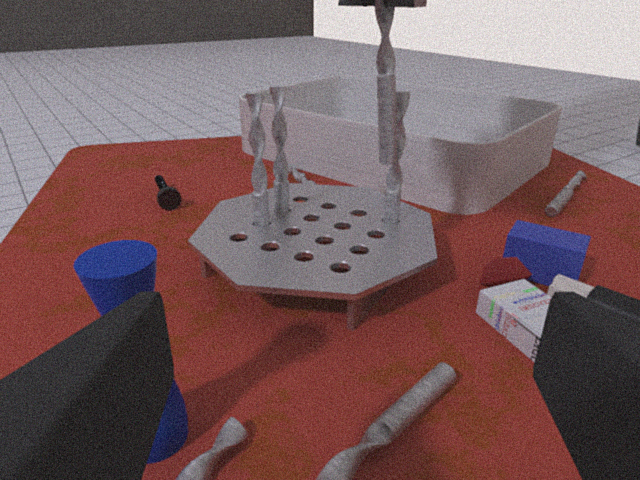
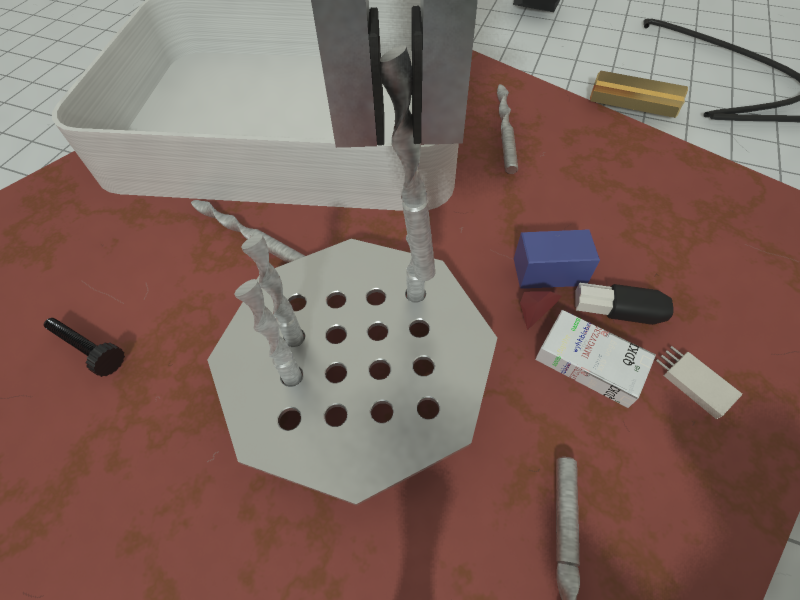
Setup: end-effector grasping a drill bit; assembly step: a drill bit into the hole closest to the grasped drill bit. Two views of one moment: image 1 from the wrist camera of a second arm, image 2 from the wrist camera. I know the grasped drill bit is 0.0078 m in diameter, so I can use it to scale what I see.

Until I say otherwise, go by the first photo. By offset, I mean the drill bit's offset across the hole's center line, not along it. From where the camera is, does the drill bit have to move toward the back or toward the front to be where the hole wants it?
front
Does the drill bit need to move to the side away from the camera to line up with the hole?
No
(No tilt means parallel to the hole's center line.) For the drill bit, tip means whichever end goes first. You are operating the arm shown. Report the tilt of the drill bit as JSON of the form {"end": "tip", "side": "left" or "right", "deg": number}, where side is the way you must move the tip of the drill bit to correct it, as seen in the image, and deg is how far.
{"end": "tip", "side": "left", "deg": 5}
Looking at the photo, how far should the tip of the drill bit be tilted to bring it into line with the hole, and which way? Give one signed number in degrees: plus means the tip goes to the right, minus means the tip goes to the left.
-5°
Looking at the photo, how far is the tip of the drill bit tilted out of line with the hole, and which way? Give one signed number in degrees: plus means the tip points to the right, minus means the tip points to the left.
5°
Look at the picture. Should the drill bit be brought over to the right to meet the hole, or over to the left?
left
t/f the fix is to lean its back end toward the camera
true
